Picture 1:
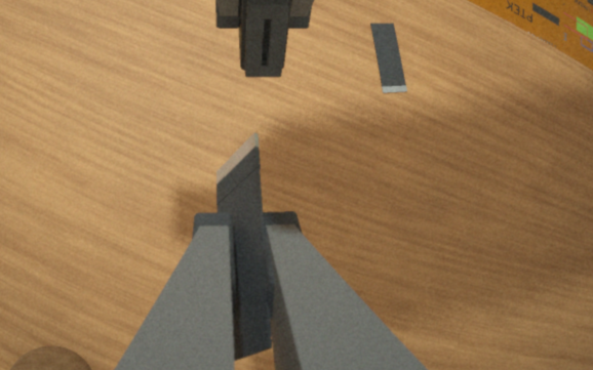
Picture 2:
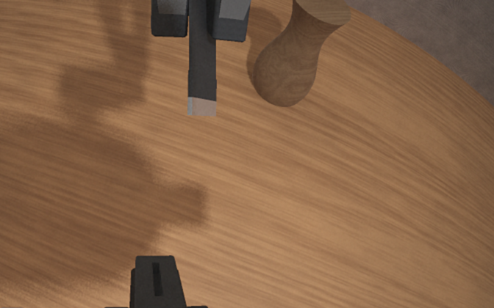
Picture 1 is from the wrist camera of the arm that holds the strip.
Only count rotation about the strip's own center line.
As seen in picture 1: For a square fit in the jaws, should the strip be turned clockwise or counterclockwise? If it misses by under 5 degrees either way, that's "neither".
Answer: Counterclockwise
